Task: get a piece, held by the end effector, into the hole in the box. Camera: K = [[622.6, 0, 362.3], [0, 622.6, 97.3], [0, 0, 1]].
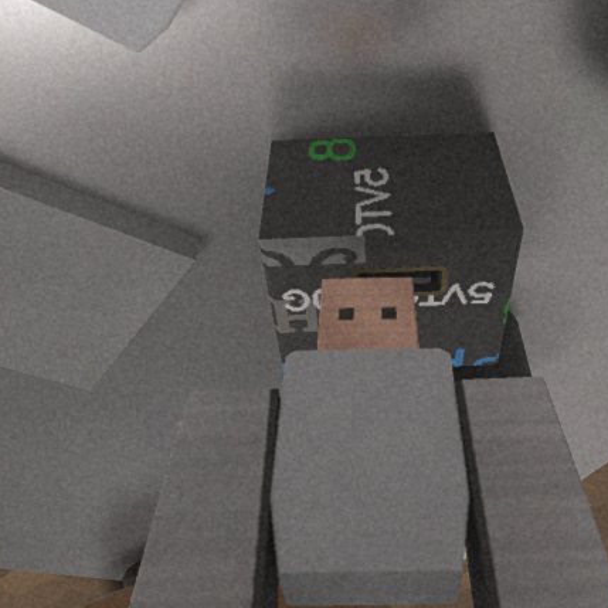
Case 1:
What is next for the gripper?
Swing the piece's back end 3 degrees further from the camera, pivoting on its tip. Move the piece 4.6 mm to the right and 8.4 mm further from the camera. Then push it straight in.

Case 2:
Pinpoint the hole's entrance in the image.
x=399, y=282

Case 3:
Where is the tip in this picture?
x=367, y=288

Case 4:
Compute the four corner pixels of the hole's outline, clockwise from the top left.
x=356, y=273, x=442, y=269, x=440, y=290, x=357, y=294

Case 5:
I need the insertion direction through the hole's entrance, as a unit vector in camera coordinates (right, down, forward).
[-0.03, -0.60, 0.80]

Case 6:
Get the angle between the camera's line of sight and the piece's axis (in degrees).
51

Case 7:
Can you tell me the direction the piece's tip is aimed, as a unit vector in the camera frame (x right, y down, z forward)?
[0.00, -0.56, 0.83]

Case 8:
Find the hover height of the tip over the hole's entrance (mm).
6.8

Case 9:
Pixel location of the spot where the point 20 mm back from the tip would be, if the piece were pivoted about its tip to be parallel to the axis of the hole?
x=374, y=444

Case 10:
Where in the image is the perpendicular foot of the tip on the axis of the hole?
x=403, y=322

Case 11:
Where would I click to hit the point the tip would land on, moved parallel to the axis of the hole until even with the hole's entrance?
x=365, y=247
